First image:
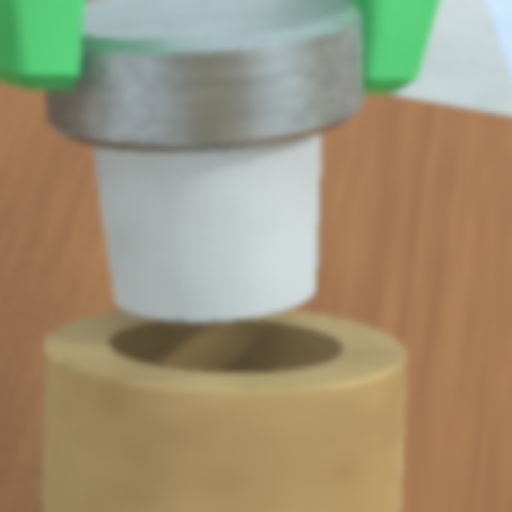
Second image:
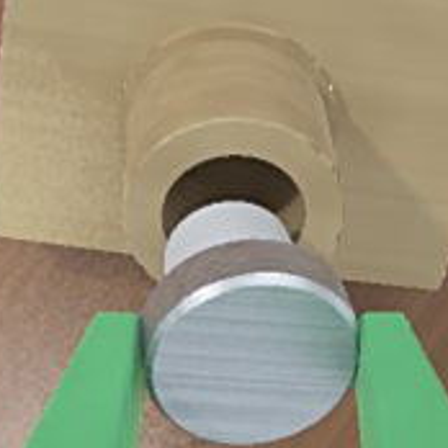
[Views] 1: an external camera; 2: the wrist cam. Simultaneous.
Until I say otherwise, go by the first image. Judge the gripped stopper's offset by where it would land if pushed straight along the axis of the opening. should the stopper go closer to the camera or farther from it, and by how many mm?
closer to the camera, 4.1 mm
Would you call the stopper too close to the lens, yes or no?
No
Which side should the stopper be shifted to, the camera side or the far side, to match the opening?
The camera side, 4.1 mm.
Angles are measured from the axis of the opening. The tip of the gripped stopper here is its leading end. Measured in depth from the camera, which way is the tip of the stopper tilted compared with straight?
Away from the camera
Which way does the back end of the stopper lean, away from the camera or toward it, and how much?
Toward the camera, 4 degrees.
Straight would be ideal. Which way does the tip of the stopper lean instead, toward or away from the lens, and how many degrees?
Away from the lens, 4°
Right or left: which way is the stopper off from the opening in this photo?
It's off to the left.
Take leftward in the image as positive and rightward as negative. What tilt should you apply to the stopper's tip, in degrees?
4°
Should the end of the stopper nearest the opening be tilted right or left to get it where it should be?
left
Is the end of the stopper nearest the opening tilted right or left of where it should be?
right
